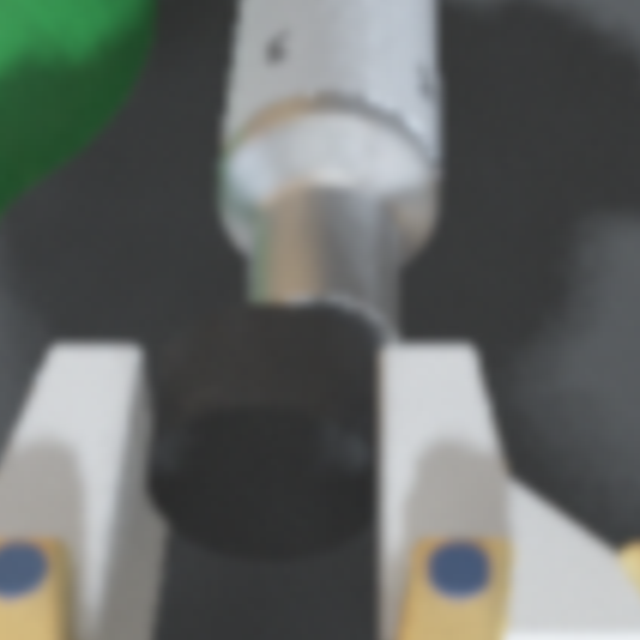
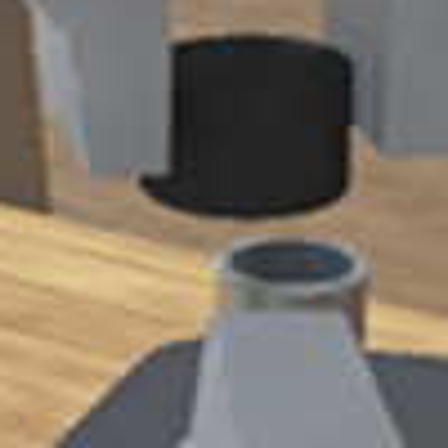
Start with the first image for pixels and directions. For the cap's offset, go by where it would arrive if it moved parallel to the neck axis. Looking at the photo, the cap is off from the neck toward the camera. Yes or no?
Yes
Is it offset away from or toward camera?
Toward
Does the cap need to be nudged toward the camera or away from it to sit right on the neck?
Away from it
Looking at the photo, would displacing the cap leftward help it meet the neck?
No
